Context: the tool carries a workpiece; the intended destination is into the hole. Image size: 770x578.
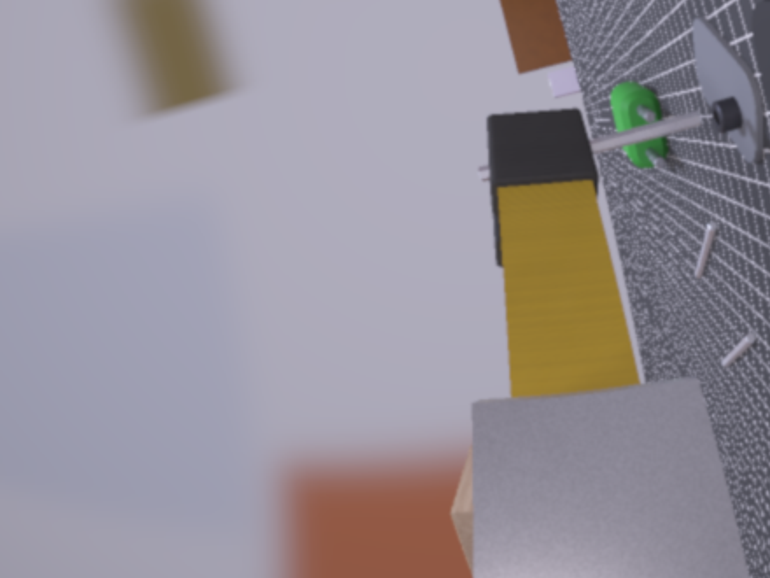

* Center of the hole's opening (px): (716, 118)
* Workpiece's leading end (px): (699, 117)
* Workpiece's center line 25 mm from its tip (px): (596, 145)
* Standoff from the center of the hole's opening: 5.2 mm
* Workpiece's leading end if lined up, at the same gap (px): (696, 123)
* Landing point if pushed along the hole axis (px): (720, 112)
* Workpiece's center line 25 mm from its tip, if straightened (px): (596, 145)
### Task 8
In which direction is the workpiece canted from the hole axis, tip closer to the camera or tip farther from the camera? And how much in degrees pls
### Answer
0°
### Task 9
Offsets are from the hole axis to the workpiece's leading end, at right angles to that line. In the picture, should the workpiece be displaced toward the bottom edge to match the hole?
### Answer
Yes
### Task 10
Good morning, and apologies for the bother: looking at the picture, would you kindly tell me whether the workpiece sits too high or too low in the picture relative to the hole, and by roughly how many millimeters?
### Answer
Too high, by 1.1 mm
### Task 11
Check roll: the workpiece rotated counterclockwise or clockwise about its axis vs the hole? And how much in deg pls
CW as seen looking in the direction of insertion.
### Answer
Unclear from this view: probably between 29° clockwise and 24° counterclockwise. I'd look again from closer, or from another side.
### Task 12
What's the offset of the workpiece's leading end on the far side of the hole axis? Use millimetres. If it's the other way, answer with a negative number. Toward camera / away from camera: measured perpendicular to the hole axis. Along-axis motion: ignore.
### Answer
-4.4
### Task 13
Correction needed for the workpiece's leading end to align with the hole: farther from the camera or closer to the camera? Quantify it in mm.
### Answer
4.4 mm farther
